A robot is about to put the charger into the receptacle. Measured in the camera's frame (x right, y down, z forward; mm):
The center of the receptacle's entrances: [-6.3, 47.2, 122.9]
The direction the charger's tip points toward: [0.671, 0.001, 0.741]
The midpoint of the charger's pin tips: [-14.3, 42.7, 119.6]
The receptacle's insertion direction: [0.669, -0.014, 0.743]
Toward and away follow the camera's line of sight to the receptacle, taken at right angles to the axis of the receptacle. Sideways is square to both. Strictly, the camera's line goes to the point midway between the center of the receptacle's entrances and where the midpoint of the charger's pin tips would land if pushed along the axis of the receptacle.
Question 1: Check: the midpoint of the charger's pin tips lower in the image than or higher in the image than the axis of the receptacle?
Higher
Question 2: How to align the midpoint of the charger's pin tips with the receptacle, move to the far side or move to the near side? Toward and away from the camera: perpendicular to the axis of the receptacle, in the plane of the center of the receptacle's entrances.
Near side
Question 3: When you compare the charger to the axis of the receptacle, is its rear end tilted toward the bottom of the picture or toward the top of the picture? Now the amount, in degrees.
Up, 1°
